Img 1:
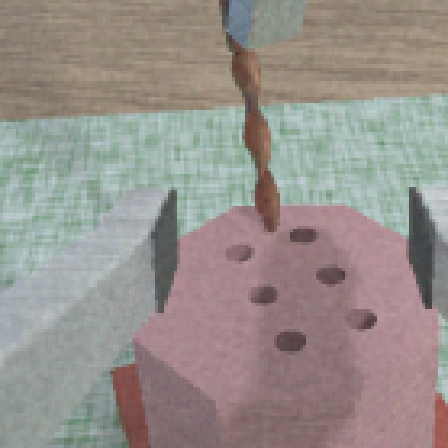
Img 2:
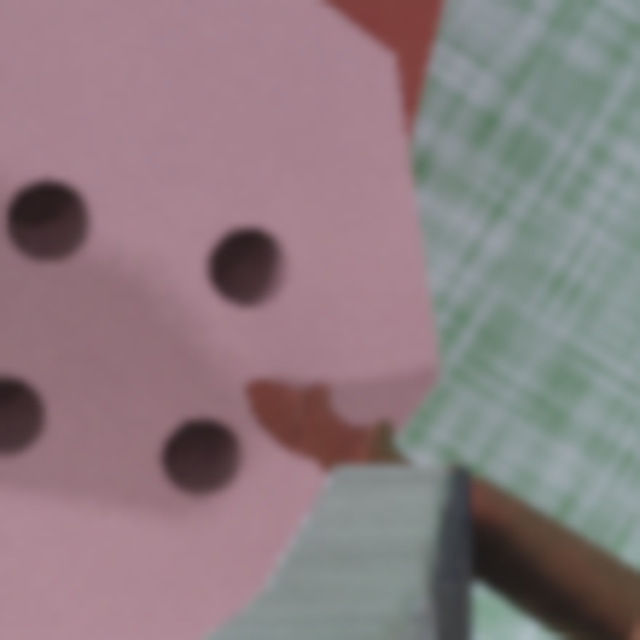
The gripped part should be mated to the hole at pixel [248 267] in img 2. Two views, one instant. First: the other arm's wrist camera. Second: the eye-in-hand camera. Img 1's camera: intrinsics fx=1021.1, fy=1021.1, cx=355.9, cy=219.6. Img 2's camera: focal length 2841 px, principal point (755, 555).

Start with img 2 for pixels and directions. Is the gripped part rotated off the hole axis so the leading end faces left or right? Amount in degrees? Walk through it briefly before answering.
Leading end at (279, 399)
50 mm back along its center line: (480, 528)
If it were straight, that would be at (386, 542)
The difference has a component of 95.7 px right
At about 14.07 px/mm, that's 95.7 / 14.07 = 6.8 mm
Its tail end leans asin(6.8 / 50) = 8° that way, so its leading end points left
So: 8 deg left
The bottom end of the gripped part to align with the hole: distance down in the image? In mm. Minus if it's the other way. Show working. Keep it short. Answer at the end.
Leading end at (279, 399), hole at (248, 267)
Gap along the axis ≈ 1.3 mm
Pushed straight in, it lands at (277, 396)
Its miss has a component of 130.4 px down in the image
Scale that way ≈ 11.49 px/mm
Offset = 130.4 / 11.49 = 11.3 mm
So: -11.3
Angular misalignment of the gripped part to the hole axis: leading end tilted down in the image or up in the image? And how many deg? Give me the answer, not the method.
0 deg
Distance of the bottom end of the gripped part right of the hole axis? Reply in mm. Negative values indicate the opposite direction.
2.0
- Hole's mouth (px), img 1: (238, 253)
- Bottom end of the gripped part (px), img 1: (271, 226)
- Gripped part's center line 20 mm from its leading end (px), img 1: (259, 155)
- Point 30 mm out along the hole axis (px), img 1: (229, 148)
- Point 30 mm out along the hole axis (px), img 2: (303, 329)
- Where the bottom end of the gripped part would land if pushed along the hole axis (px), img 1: (271, 230)
